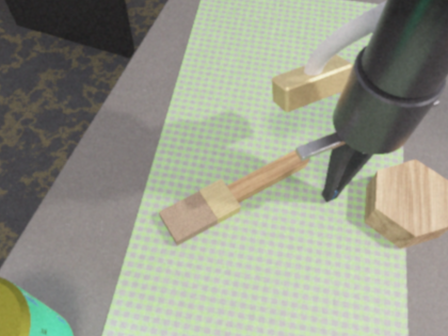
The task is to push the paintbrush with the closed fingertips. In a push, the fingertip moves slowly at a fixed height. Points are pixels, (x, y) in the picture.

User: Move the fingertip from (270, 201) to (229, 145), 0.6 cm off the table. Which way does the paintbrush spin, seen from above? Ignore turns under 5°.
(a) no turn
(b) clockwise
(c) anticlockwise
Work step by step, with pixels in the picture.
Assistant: In the picture, it goes mostly up.
The center of mass is at (230, 195).
The push's line passes right of the center of mass.
Pushing up, right of the center of mass, turns it counterclockwise.
Answer: c
